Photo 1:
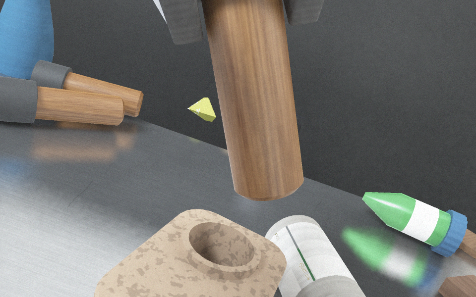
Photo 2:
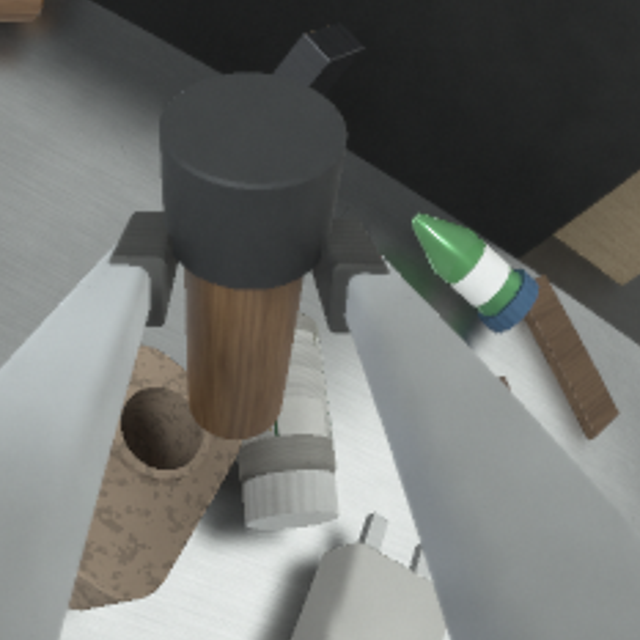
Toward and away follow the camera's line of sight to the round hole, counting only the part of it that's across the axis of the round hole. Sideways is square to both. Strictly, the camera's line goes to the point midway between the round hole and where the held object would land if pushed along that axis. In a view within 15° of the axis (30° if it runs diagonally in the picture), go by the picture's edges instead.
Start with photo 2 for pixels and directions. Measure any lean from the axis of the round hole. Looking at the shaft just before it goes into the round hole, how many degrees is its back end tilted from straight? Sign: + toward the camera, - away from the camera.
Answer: +14°

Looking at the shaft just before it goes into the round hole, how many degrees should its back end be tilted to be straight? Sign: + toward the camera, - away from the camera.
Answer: -14°

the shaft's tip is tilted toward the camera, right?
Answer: no

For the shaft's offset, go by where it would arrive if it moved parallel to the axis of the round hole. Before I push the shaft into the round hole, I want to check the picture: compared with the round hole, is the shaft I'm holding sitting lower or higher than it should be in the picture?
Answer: lower

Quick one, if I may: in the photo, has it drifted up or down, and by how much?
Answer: Down, 5.0 mm

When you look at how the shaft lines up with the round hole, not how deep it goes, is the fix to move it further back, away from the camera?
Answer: No

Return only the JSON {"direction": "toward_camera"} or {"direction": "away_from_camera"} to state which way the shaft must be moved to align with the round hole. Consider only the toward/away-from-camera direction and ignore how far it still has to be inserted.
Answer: {"direction": "toward_camera"}

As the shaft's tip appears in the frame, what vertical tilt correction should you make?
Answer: Tip tilted up

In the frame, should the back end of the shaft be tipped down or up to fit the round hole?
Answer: down

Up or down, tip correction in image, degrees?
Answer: Up 24°
